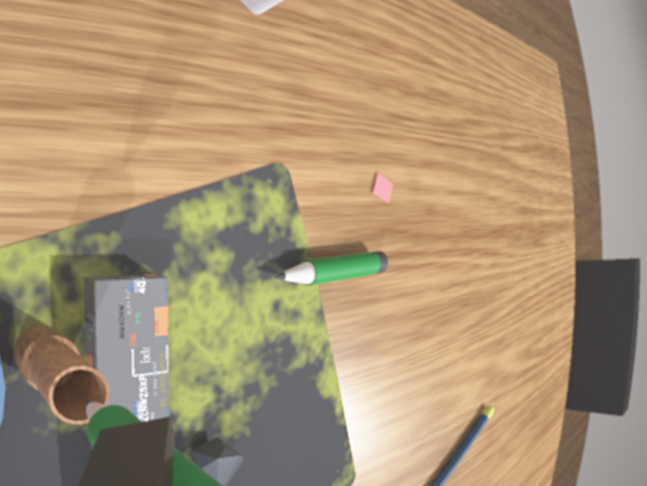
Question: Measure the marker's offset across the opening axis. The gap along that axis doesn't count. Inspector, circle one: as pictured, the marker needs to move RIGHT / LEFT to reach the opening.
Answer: Left
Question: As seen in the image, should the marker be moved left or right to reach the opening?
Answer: Left
